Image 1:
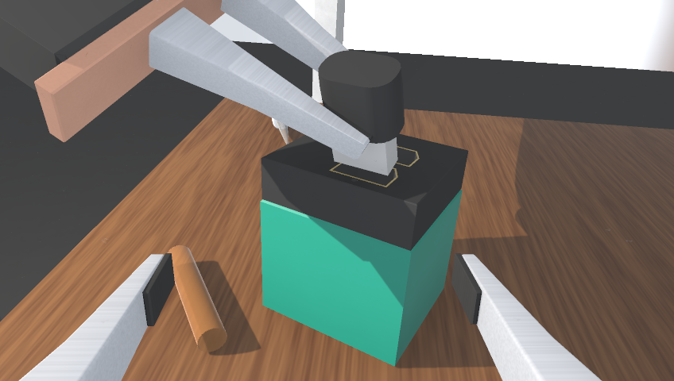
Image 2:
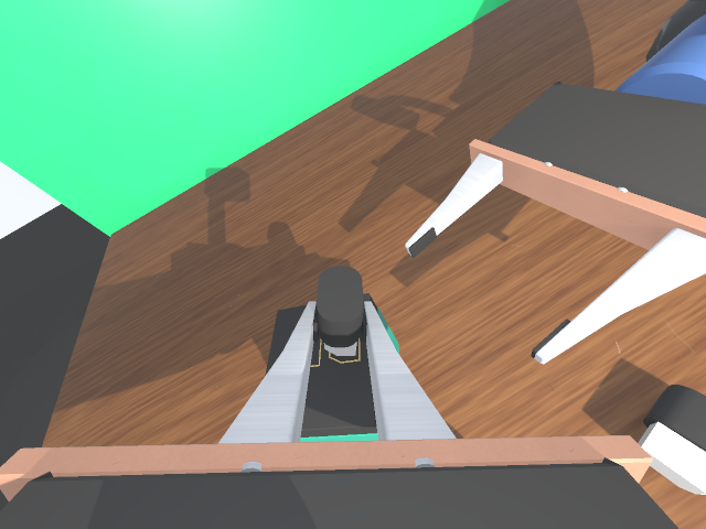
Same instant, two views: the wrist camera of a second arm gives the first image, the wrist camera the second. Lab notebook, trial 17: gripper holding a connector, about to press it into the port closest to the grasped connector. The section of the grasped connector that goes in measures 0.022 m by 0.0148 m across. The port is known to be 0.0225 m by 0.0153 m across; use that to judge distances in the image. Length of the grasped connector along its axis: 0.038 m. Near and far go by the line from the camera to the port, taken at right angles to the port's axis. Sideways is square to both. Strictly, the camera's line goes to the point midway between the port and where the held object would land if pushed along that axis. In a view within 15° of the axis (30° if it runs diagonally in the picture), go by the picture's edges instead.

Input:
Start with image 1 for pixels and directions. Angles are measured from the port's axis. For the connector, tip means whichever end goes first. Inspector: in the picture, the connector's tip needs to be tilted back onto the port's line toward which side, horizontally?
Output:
Left
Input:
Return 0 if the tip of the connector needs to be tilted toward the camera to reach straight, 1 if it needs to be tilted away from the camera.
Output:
0
